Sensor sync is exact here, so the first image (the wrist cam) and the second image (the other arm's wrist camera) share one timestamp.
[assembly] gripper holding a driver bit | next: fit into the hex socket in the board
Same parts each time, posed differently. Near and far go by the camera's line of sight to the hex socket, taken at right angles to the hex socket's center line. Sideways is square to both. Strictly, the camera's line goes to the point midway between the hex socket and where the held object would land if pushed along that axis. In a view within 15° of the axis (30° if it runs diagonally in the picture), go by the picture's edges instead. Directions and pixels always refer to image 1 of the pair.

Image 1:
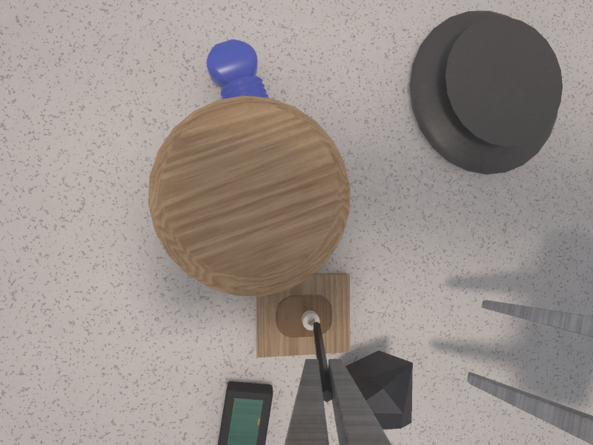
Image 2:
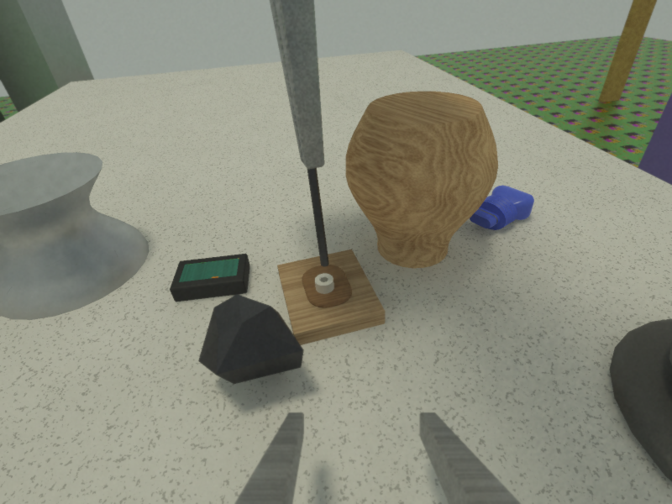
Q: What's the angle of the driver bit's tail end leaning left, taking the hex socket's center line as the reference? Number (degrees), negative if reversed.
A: 7
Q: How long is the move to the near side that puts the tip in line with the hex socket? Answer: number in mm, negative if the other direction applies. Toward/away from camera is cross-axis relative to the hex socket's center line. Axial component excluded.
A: -1
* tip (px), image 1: (316, 325)
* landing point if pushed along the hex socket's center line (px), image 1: (313, 319)

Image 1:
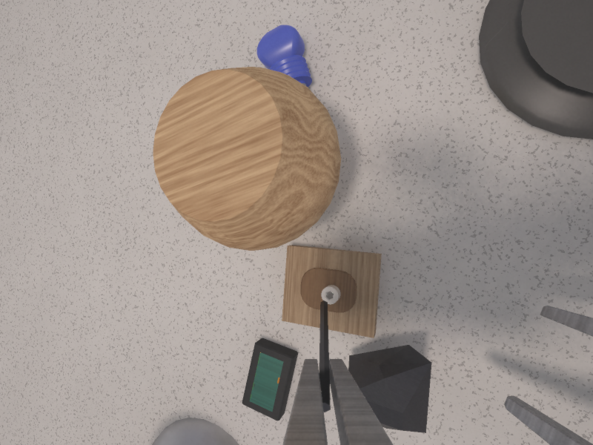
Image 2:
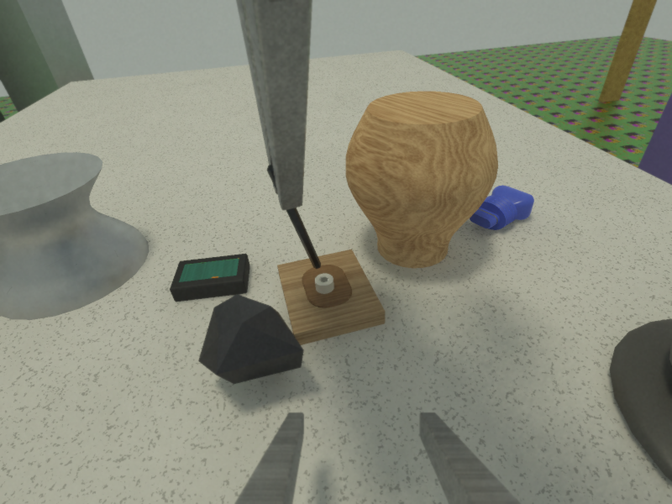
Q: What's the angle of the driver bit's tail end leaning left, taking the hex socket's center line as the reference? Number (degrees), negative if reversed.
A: -15
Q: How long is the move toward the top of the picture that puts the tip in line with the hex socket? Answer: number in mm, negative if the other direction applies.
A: 3
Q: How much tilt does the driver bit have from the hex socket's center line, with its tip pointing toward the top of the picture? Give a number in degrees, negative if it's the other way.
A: 14
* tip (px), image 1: (324, 303)
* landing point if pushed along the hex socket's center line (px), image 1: (328, 300)

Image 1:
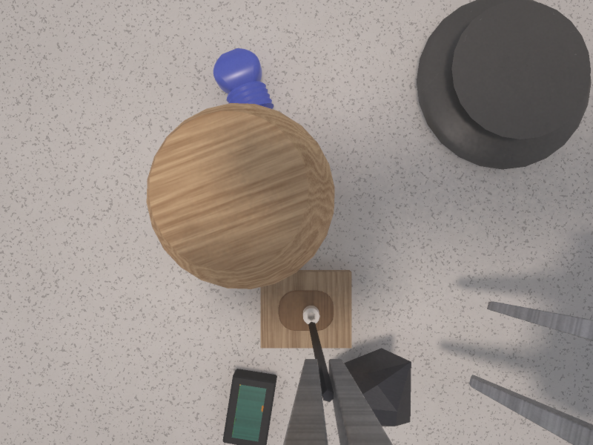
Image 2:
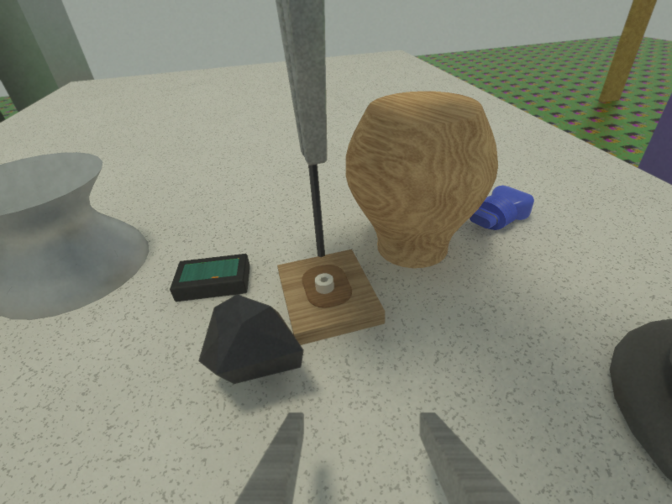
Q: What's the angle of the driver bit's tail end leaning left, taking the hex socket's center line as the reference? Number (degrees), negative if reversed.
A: -2
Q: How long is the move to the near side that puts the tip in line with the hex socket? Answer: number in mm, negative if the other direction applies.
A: 0
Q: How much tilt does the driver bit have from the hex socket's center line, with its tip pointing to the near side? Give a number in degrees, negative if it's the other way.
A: 0
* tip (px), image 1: (312, 325)
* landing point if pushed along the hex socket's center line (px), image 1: (311, 316)

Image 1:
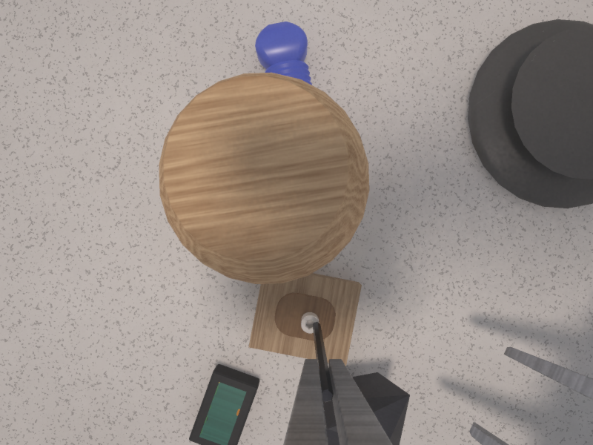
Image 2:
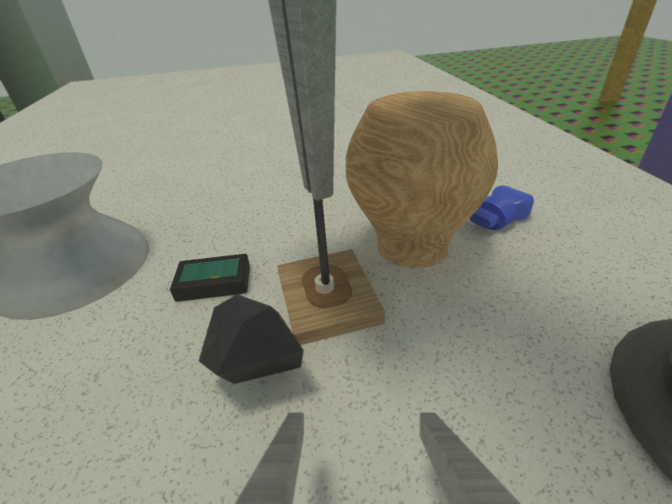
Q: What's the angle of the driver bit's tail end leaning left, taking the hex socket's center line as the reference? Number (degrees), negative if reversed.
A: 0
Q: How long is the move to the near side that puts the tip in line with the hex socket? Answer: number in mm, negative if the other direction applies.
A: 1
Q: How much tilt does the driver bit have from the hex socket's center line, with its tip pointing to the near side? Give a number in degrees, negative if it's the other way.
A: 0
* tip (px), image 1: (316, 325)
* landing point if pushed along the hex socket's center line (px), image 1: (316, 325)
